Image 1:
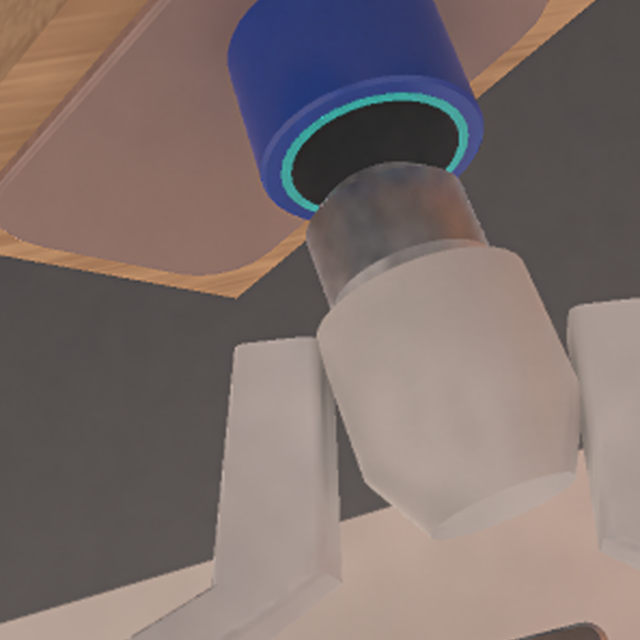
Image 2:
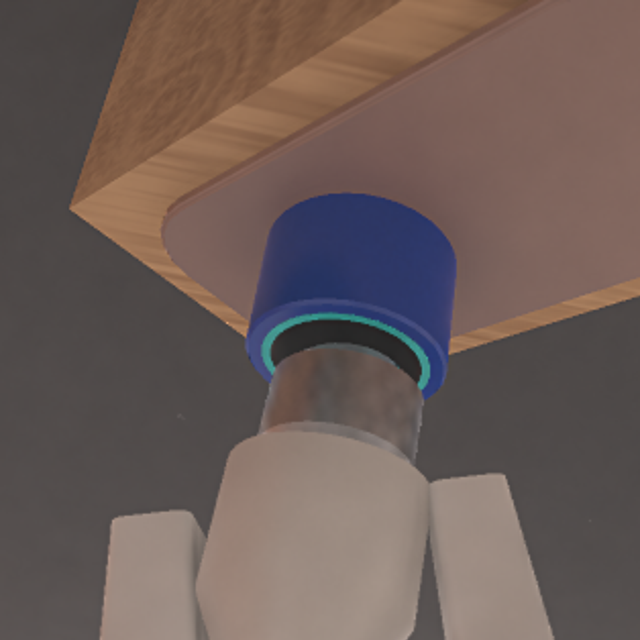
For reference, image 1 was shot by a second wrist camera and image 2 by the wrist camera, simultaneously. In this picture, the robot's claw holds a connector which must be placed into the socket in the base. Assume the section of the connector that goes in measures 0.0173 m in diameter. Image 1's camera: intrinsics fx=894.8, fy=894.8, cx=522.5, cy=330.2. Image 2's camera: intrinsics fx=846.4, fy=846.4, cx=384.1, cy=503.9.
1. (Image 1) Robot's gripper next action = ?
Swing the connector's rear end 2 deg left, pivoting on its tip. Shift the connector 1.3 mm right and 2.6 mm to the near side. Then slide it straight in.

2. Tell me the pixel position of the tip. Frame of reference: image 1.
(378, 198)

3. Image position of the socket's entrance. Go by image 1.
(377, 159)

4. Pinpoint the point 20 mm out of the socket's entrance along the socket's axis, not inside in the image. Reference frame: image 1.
(437, 323)

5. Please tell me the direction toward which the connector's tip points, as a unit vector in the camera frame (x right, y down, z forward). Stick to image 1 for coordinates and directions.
[-0.38, -0.86, 0.35]

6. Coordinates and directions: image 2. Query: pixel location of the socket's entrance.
(345, 364)

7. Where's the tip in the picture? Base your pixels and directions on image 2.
(351, 374)

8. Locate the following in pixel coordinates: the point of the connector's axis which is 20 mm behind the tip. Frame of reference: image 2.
(319, 534)

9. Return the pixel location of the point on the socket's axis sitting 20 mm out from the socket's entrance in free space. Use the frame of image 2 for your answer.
(322, 519)

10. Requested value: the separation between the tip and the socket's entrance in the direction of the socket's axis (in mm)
2.9 mm

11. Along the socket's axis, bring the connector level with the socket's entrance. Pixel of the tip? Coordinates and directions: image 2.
(354, 353)

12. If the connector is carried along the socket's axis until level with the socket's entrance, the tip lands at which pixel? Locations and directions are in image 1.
(370, 176)
